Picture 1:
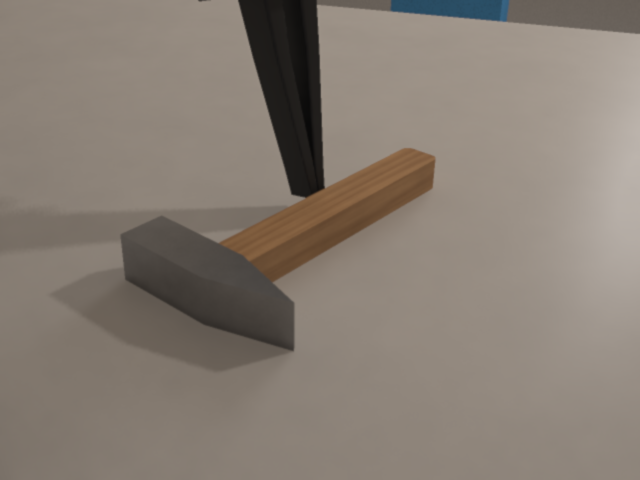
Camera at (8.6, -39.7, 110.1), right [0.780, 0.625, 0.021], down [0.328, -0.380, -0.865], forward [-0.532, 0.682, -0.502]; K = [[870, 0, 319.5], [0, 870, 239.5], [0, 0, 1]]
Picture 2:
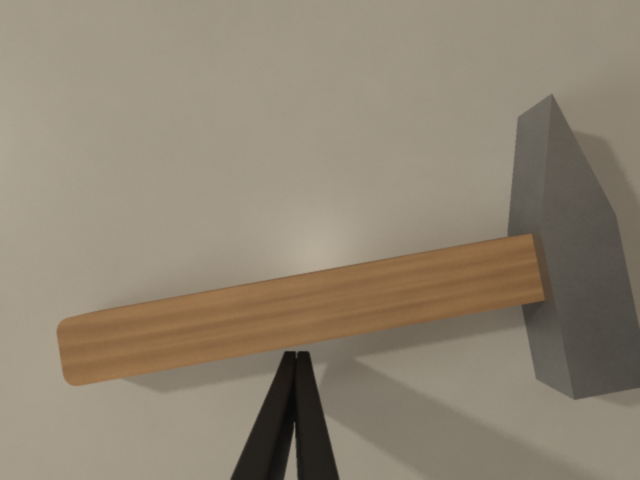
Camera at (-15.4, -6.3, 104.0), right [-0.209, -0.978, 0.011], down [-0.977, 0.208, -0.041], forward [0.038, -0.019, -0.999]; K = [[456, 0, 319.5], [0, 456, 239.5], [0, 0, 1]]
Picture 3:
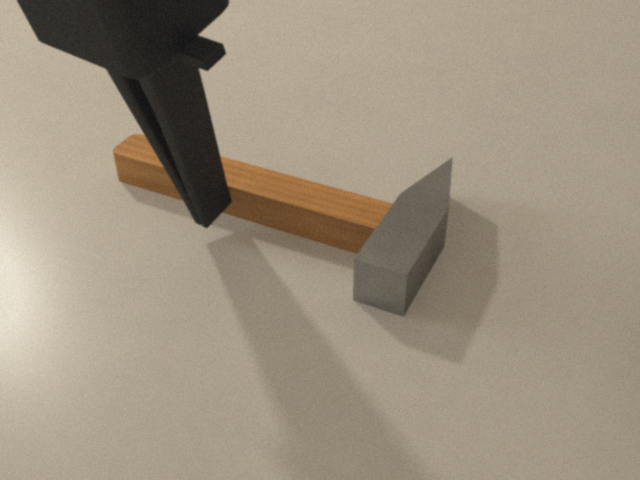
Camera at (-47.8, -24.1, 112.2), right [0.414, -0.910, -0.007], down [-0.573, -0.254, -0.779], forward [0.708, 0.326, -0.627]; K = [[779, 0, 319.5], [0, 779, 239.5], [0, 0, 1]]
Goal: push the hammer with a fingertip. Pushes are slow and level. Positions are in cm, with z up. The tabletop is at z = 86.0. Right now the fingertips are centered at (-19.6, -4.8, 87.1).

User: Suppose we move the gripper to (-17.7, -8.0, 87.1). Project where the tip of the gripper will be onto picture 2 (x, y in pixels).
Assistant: (371, 310)

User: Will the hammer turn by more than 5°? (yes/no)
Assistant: yes

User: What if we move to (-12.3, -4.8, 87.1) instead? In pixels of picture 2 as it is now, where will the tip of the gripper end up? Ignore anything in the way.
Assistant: (256, 186)
